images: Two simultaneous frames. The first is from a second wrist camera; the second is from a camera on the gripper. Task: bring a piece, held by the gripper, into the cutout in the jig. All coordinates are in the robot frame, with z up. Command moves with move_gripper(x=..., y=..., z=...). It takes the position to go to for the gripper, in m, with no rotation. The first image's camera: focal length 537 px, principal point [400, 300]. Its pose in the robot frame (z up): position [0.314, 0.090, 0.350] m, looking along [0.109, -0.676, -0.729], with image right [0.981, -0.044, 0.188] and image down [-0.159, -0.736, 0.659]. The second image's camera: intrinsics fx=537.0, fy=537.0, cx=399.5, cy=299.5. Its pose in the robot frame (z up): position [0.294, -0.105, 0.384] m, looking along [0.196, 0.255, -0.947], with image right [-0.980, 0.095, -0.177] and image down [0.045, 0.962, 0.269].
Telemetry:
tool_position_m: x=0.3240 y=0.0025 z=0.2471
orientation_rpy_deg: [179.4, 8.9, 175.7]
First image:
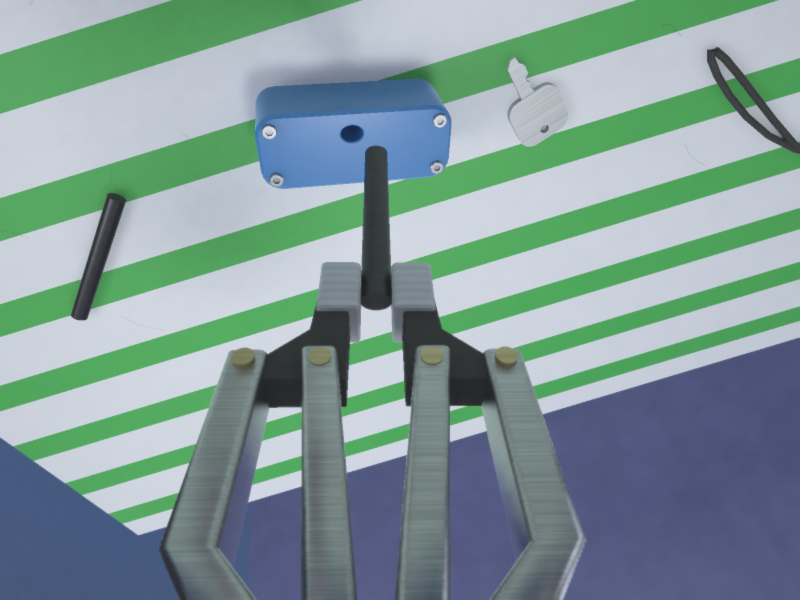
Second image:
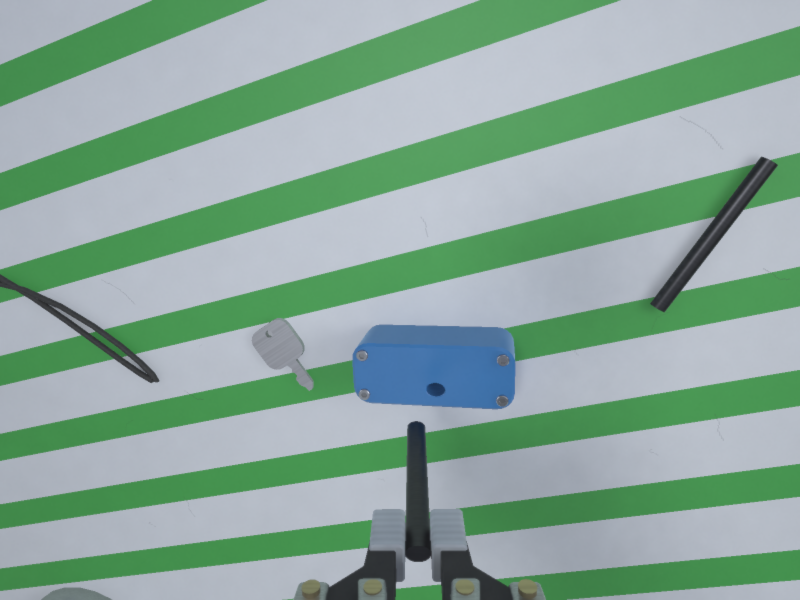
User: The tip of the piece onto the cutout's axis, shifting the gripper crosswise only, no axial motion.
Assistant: move_gripper(x=0.3186, y=-0.0021, z=0.2471)

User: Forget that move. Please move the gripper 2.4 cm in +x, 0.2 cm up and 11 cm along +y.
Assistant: move_gripper(x=0.3480, y=0.1125, z=0.2491)
